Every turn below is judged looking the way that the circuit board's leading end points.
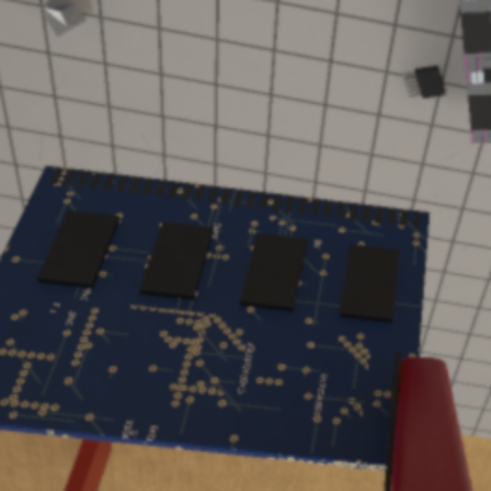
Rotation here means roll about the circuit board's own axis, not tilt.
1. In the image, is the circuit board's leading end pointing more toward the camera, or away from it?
away
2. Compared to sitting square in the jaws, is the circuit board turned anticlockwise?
no
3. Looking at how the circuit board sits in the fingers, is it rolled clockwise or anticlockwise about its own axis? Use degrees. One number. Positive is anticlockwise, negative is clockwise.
-7
